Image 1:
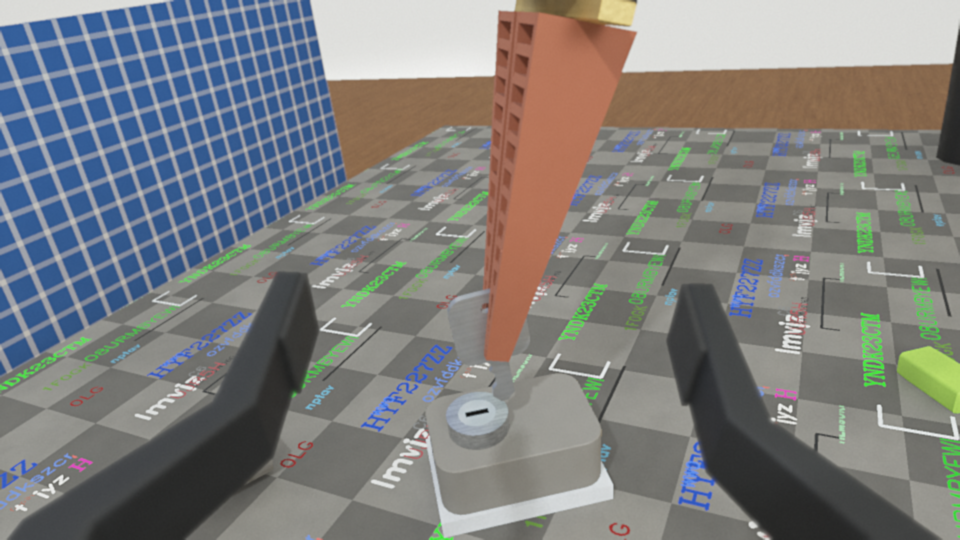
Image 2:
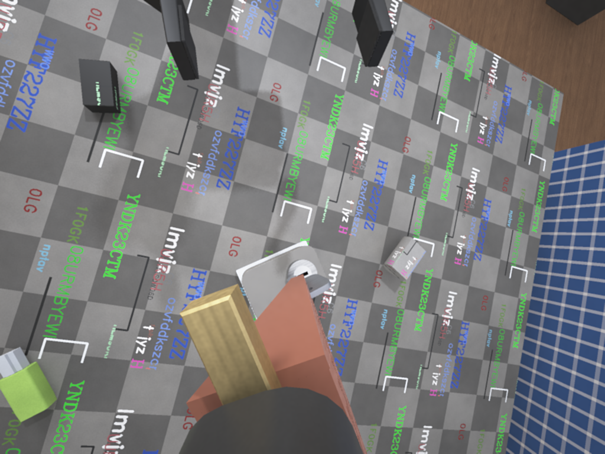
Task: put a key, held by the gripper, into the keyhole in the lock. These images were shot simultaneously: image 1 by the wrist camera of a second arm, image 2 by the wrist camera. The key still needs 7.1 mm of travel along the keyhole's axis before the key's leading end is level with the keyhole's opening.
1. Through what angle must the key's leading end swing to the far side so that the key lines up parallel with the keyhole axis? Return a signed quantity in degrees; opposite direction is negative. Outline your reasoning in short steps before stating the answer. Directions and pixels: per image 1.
Leading end at (504, 398)
30 mm back along its center line: (490, 331)
If it were straight, that would be at (498, 336)
The difference has a component of 6.2 px to the far side
At about 1.62 px/mm, that's 6.2 / 1.62 = 3.8 mm
Its back end leans asin(3.8 / 30) = 7° that way, so its leading end points to the near side
So: +7
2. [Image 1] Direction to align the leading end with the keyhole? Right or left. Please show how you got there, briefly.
Leading end at (504, 398), keyhole at (476, 412)
Gap along the axis ≈ 7.1 mm
Pushed straight in, it lands at (505, 412)
Its miss has a component of 28.7 px right
Scale that way ≈ 2.54 px/mm
Offset = 28.7 / 2.54 = 11.3 mm
So: Left
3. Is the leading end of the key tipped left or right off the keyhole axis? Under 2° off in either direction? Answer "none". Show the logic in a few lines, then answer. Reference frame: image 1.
Leading end at (504, 398)
30 mm back along its center line: (490, 331)
If it were straight, that would be at (498, 336)
The difference has a component of 7.6 px left
At about 2.72 px/mm, that's 7.6 / 2.72 = 2.8 mm
Its back end leans asin(2.8 / 30) = 5° that way, so its leading end points right
So: Right
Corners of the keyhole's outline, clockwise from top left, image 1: (464, 412), (487, 407), (489, 412), (466, 417)
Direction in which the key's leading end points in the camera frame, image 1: [0.19, 0.90, 0.40]
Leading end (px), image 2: (290, 278)
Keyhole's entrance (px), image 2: (302, 275)
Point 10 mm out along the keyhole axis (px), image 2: (305, 276)
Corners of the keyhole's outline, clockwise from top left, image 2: (297, 275), (307, 270), (308, 274), (298, 279)
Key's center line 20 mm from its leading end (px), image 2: (299, 284)
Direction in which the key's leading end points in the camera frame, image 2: [-0.35, 0.00, 0.94]
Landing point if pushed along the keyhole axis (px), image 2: (289, 277)
